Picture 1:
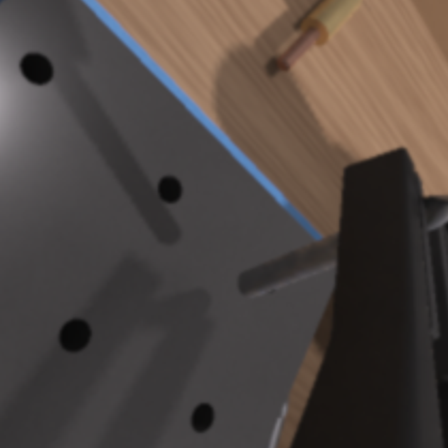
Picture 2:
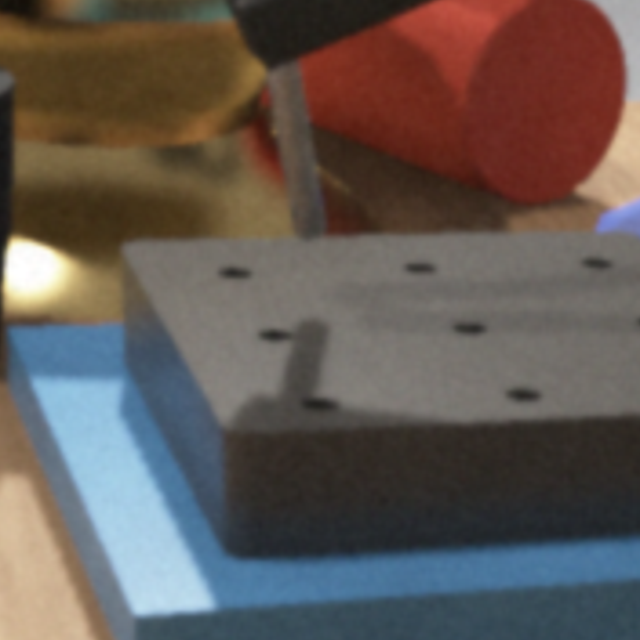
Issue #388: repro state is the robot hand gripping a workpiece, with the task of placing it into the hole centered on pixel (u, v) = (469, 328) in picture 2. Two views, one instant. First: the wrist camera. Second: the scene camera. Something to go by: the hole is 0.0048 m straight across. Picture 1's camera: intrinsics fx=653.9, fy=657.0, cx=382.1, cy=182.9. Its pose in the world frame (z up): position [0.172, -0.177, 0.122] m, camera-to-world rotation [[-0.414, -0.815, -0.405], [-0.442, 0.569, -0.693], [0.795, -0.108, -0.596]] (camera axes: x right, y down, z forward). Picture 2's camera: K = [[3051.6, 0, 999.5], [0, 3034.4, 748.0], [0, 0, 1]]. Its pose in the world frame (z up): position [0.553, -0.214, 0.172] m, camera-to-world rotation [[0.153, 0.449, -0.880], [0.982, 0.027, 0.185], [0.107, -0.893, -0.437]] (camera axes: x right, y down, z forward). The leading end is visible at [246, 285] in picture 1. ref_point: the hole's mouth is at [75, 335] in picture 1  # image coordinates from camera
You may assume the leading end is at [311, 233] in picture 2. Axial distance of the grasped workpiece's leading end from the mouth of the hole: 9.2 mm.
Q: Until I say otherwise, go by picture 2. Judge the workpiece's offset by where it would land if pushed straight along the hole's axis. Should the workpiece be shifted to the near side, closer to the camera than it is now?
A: Yes

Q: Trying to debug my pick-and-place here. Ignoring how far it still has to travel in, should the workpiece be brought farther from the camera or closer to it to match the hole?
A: Closer

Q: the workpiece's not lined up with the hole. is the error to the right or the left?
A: to the left

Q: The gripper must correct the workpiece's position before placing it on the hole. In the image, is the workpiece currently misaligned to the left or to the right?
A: To the left

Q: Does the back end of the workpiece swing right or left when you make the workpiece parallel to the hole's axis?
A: Right

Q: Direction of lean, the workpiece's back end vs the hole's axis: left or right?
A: Left

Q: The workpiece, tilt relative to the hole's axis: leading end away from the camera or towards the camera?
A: Away

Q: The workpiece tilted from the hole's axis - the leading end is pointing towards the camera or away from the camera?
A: Away
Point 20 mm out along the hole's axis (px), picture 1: [157, 340]
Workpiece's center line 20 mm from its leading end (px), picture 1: [332, 250]
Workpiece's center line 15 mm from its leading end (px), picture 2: [294, 138]
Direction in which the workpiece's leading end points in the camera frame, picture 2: [0.01, 0.79, 0.62]
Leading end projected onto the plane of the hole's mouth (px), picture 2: [310, 295]
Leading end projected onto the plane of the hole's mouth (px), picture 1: [211, 286]

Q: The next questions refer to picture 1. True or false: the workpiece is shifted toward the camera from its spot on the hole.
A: False

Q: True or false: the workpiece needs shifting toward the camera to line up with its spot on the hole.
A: True
